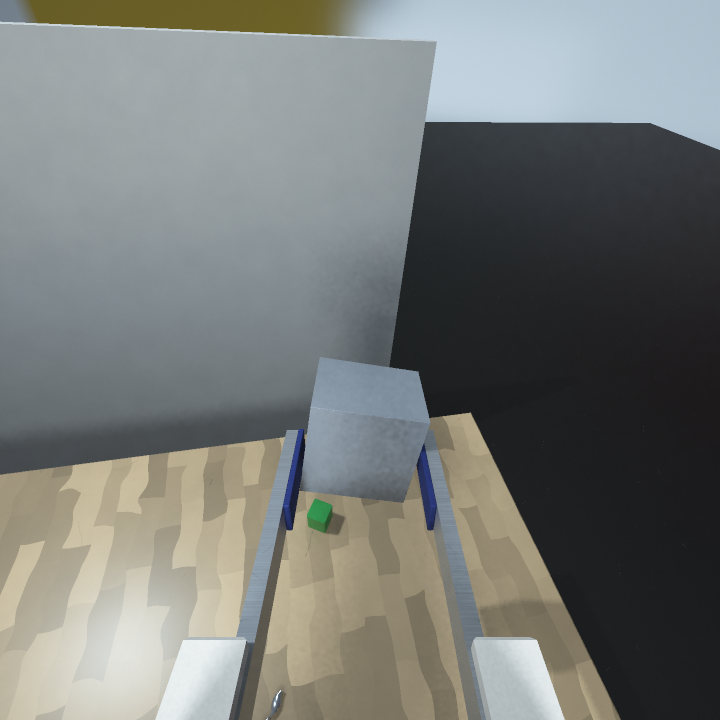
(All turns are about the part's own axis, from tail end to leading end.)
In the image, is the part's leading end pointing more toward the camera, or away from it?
Away

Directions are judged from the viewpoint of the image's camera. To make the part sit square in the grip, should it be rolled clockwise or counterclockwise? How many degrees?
Counterclockwise, 10°
